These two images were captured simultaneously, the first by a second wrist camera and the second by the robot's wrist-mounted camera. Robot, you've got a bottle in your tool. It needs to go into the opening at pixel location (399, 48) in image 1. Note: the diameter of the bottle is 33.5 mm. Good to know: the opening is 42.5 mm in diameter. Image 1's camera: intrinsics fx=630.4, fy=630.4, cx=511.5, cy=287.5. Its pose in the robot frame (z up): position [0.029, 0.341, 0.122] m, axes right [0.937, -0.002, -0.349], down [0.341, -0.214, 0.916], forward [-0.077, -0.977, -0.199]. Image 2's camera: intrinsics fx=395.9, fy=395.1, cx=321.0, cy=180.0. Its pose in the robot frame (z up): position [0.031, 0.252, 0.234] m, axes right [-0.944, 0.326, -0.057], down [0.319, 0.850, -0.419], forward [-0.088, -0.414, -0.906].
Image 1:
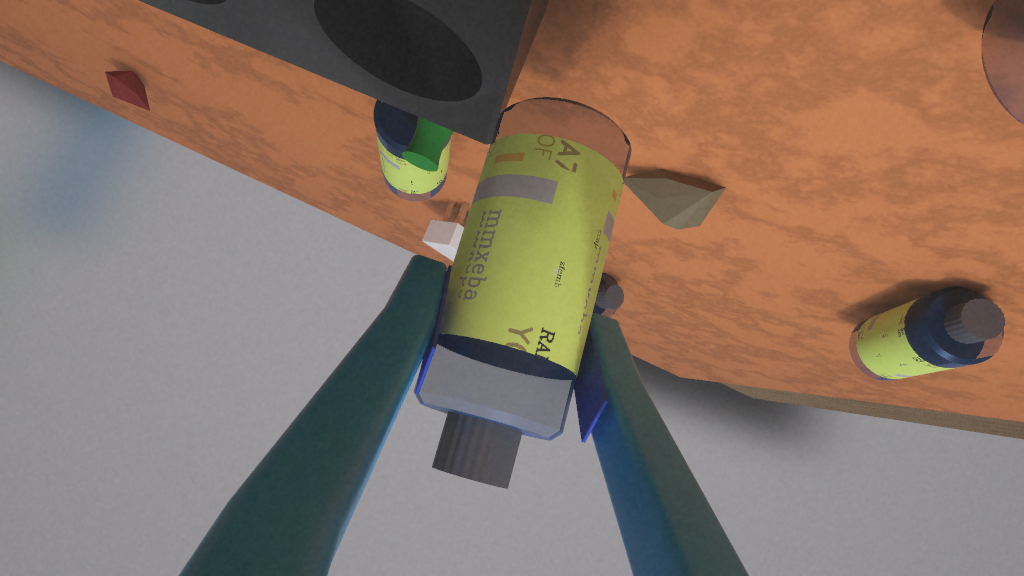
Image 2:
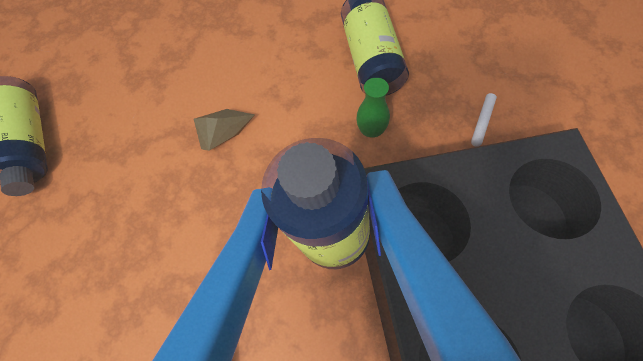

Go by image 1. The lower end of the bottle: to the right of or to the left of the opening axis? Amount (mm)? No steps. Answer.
Right, 44.5 mm
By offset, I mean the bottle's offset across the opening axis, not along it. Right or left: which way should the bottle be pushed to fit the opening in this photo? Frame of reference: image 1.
It should be pushed to the left.
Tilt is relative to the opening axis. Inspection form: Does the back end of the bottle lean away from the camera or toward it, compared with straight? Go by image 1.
The back end leans 4° toward the camera.
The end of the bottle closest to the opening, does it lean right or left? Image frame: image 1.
It leans left.
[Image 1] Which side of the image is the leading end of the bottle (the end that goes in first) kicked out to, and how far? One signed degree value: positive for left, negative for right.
4°
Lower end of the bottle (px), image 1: [565, 133]
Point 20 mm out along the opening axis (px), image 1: [366, 120]
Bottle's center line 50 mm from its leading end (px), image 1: [512, 325]
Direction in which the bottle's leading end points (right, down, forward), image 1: [0.26, -0.93, 0.26]
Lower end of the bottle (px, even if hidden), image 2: [334, 234]
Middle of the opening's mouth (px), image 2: [425, 222]
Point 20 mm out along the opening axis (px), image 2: [433, 207]
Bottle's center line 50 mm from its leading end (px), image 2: [321, 204]
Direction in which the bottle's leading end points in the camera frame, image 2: [0.12, 0.34, 0.93]
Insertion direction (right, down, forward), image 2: [0.06, 0.42, 0.91]
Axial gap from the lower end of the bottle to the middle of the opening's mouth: 2.6 mm
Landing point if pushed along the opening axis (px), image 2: [334, 235]
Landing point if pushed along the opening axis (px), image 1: [569, 124]
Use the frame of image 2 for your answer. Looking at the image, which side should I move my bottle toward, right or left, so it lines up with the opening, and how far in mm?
Right, 40.4 mm
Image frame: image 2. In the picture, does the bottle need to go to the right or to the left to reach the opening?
It needs to go to the right.
